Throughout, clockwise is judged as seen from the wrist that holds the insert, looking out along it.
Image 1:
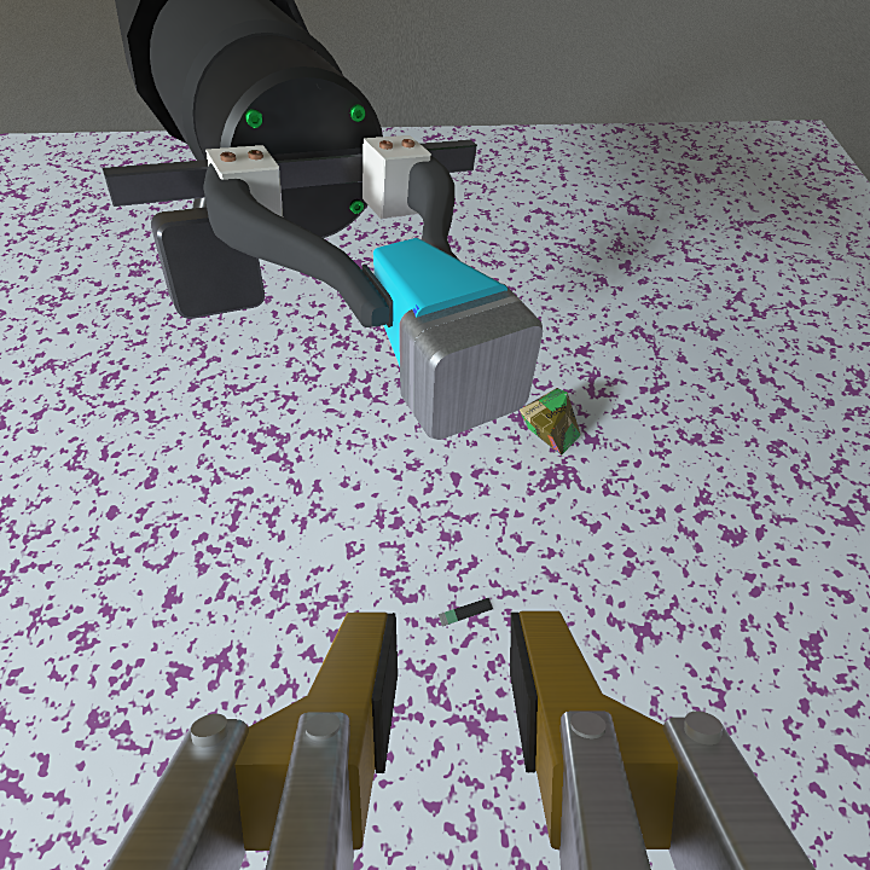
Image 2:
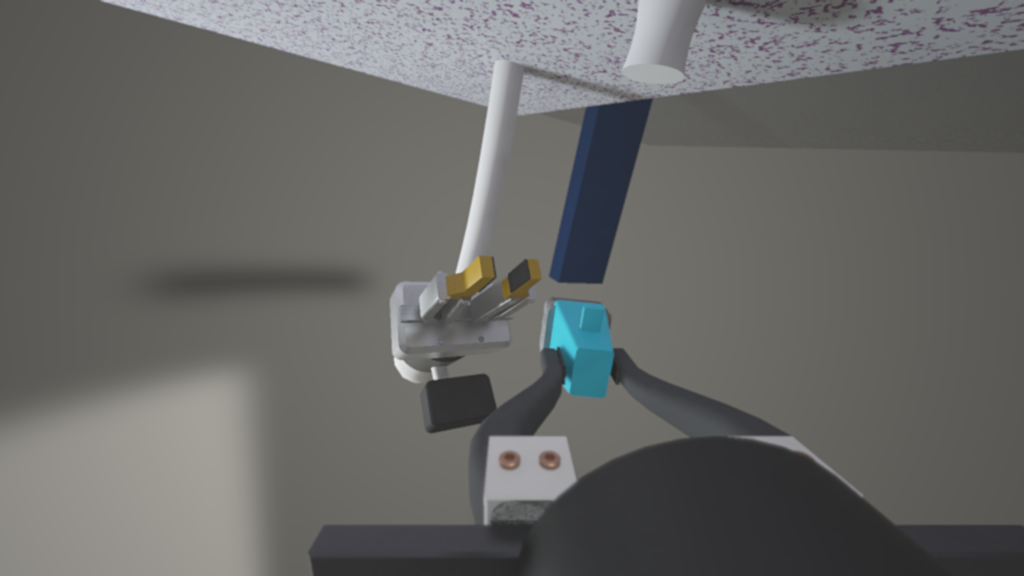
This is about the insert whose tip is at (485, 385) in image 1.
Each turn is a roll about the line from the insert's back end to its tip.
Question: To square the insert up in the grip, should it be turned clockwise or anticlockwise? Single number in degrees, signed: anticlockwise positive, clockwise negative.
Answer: +6
